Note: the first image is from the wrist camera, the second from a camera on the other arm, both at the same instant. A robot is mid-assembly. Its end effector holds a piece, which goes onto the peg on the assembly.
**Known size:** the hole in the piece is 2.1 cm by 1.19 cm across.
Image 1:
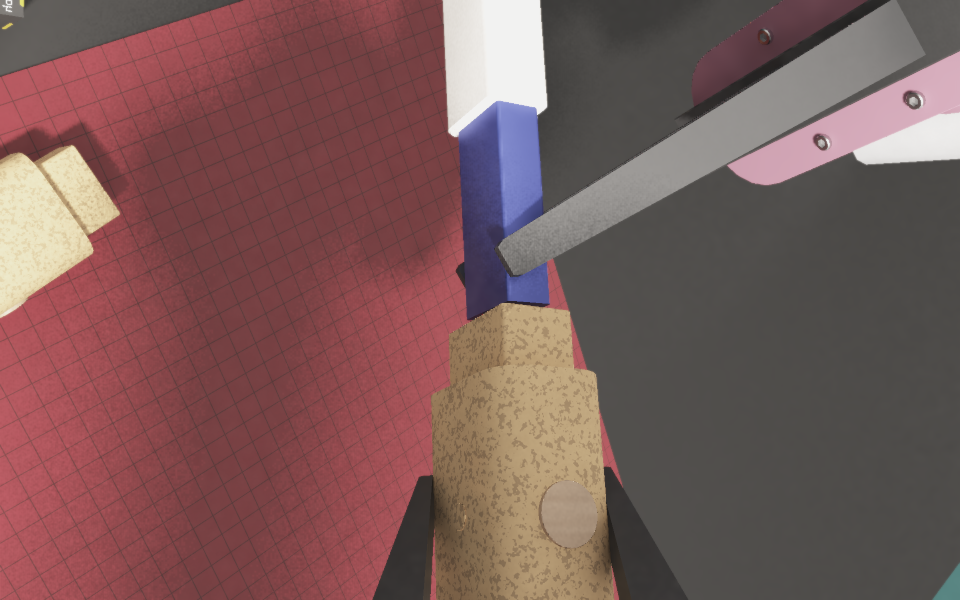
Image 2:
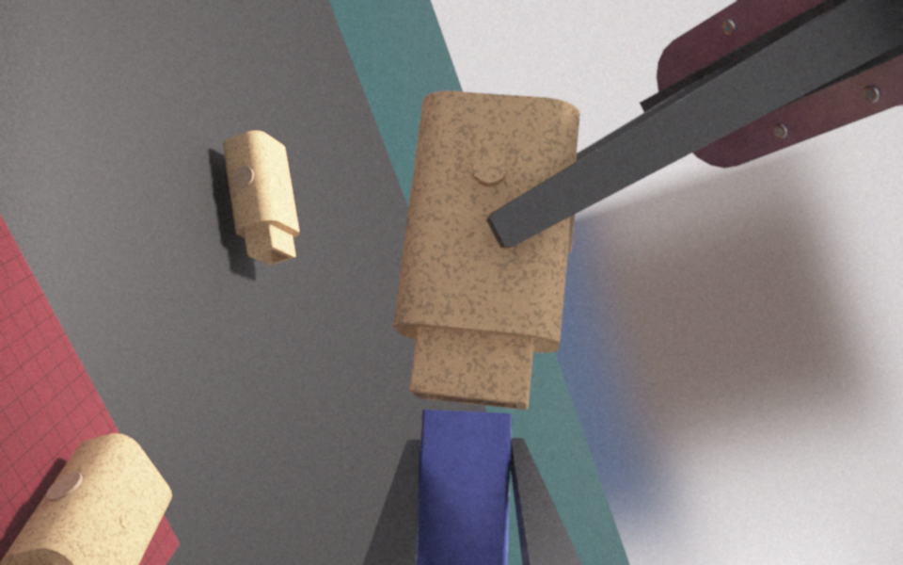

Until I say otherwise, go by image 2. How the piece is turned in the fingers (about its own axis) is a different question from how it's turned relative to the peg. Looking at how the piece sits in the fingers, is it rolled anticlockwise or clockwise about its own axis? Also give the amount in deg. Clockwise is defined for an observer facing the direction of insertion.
clockwise, 29.3 degrees
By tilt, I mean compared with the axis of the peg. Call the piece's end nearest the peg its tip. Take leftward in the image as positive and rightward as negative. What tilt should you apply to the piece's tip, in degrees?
-3.9°
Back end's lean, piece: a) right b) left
a
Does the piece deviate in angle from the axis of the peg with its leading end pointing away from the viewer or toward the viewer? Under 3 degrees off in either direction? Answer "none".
none
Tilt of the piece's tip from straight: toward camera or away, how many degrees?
Toward, 2.1°
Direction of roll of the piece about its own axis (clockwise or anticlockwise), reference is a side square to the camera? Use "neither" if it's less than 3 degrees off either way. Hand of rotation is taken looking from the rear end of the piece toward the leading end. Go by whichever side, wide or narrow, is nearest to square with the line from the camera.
clockwise
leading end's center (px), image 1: (507, 322)
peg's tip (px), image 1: (507, 312)
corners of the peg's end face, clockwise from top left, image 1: (465, 320), (508, 300), (551, 303), (506, 322)
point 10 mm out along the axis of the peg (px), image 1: (509, 356)
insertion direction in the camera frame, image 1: [-0.05, -0.97, 0.23]
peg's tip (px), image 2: (468, 412)
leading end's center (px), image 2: (470, 401)
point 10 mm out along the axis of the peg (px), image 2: (469, 368)
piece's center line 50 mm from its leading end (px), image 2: (493, 192)
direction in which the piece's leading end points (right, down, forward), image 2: [-0.11, 0.97, -0.21]
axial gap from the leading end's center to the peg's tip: 3 mm
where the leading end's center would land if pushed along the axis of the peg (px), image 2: (469, 412)
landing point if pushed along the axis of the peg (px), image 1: (506, 311)
